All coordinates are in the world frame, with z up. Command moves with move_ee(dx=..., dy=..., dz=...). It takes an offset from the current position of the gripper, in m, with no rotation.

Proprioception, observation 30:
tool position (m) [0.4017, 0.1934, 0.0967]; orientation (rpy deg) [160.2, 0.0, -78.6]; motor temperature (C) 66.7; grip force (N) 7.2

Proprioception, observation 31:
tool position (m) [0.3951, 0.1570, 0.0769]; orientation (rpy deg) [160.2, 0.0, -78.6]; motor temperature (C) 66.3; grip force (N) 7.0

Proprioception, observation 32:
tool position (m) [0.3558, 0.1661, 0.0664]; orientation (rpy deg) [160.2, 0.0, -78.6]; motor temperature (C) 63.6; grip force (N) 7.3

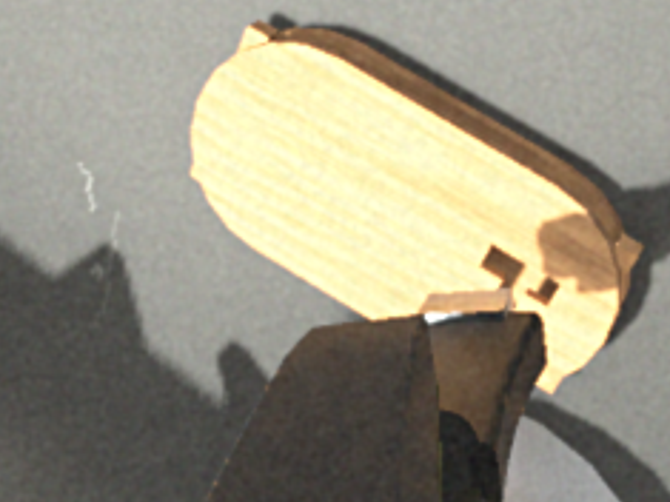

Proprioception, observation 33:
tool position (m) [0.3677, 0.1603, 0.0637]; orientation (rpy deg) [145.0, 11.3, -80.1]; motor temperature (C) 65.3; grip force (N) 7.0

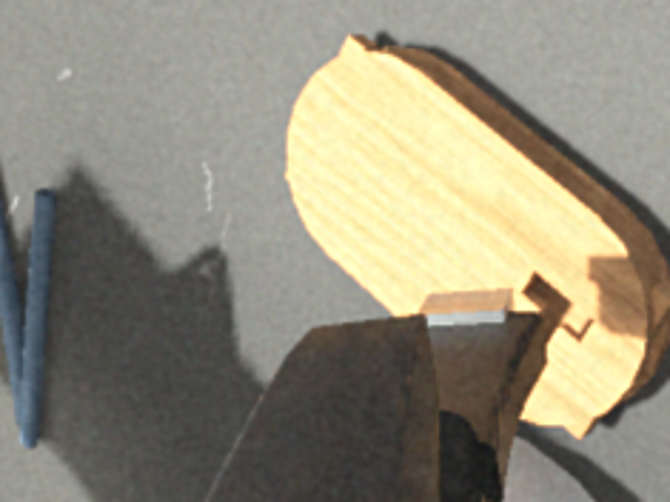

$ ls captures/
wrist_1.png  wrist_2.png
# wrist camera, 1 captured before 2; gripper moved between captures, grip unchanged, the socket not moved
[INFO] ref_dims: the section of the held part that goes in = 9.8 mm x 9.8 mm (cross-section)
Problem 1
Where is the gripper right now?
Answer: [0.3677, 0.1603, 0.0637]
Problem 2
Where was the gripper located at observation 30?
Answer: [0.4017, 0.1934, 0.0967]
